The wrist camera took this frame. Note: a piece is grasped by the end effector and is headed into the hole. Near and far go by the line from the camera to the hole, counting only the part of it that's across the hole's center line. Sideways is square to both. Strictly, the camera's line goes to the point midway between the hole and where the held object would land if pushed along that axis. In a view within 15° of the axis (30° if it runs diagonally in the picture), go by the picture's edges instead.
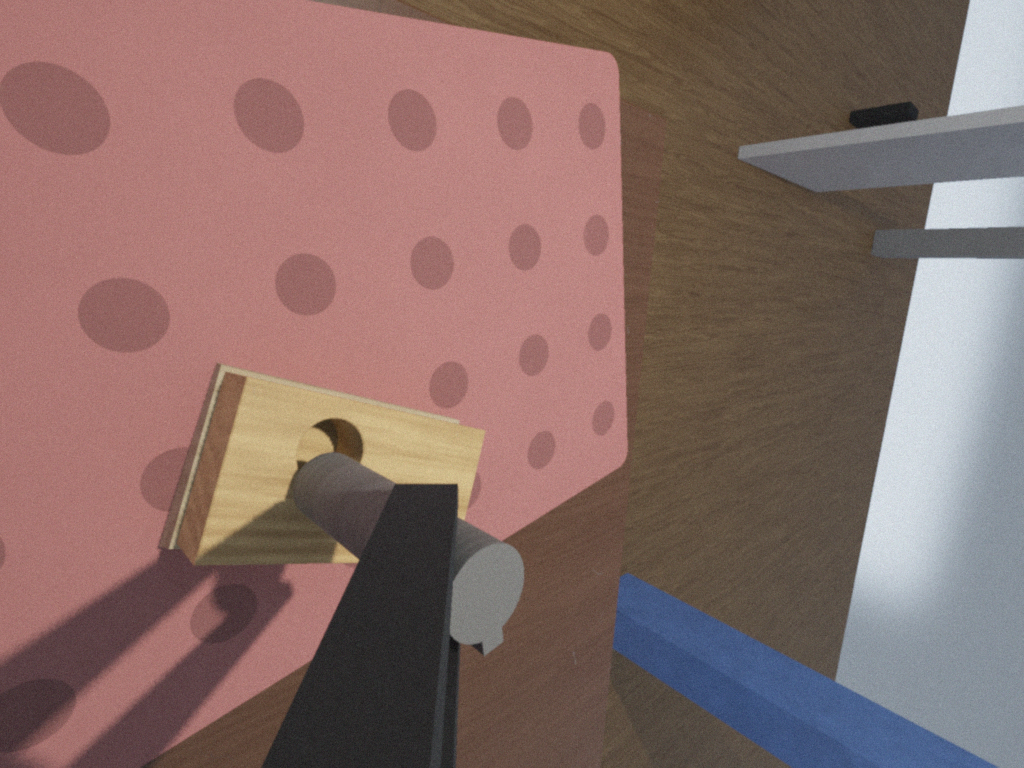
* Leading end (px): x=327, y=485
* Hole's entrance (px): x=331, y=453
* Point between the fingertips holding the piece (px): x=431, y=543
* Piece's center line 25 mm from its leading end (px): x=363, y=510
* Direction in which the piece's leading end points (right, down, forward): [-0.68, -0.15, 0.72]
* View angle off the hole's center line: 28°
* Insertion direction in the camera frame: [-0.70, -0.10, 0.71]
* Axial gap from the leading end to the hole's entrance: 3 mm
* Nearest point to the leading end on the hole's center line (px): x=335, y=454
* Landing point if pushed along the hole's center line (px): x=323, y=483
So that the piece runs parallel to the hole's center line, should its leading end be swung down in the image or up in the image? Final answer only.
Down
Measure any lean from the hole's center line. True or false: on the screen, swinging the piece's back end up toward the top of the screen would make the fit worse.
False
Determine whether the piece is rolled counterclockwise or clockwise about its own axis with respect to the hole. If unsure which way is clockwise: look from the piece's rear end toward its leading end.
Counterclockwise
